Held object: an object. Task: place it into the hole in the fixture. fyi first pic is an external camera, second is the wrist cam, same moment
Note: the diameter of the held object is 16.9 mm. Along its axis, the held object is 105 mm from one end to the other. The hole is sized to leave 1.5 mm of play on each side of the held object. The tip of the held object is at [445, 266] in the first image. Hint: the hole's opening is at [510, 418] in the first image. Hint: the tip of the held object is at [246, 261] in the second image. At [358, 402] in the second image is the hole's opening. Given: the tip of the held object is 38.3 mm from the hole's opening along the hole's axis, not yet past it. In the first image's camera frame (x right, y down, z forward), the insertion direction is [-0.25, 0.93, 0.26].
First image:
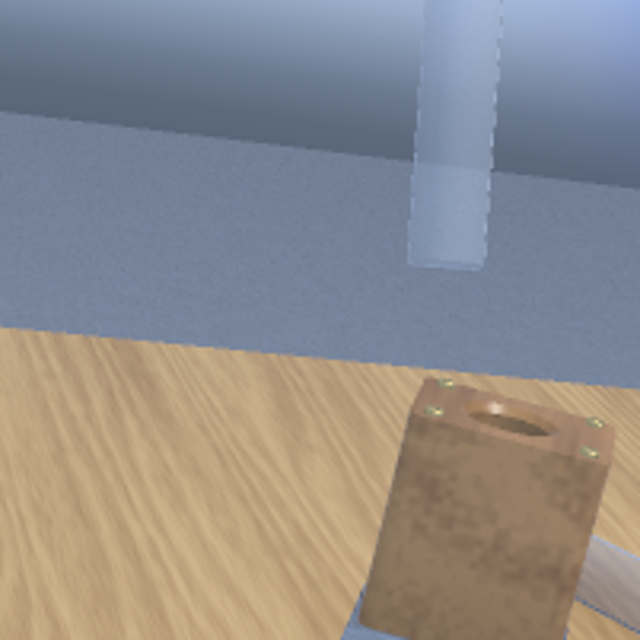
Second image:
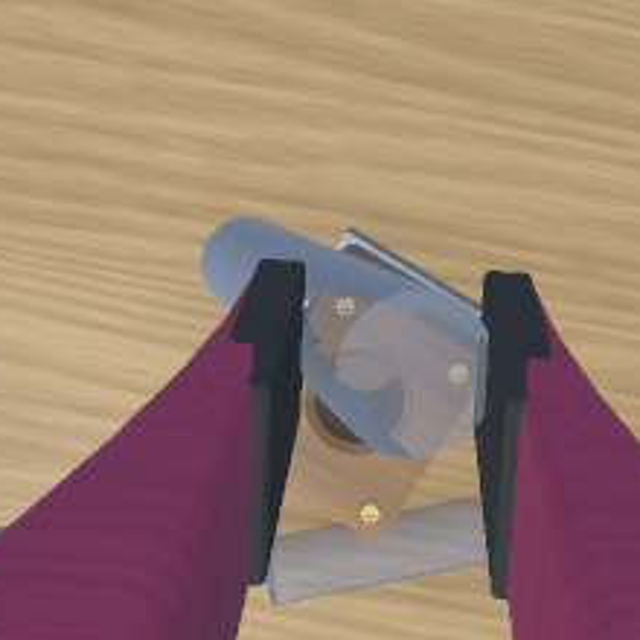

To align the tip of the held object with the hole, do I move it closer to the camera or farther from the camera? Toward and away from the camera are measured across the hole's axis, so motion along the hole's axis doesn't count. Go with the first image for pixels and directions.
Farther
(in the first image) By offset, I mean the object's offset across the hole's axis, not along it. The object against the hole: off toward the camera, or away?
toward the camera
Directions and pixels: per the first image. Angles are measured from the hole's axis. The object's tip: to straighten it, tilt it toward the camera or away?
Away, by 14°.
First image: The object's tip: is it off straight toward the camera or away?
Toward, by 14°.
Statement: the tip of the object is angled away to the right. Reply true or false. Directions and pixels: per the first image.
true
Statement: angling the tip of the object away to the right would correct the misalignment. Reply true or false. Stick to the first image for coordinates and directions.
false
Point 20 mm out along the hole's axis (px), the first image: [531, 338]
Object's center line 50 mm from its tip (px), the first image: [461, 38]
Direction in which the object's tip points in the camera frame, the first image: [-0.07, 1.00, 0.04]
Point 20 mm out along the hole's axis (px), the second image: [354, 428]
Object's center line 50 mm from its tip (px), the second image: [302, 298]
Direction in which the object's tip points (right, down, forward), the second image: [-0.27, -0.06, 0.96]
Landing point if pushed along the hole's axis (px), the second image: [269, 235]
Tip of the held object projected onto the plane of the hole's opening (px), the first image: [404, 431]
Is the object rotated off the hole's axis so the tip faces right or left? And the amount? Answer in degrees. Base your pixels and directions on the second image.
Left, 17°
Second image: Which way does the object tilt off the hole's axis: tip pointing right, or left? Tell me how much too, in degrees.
Left, 17°
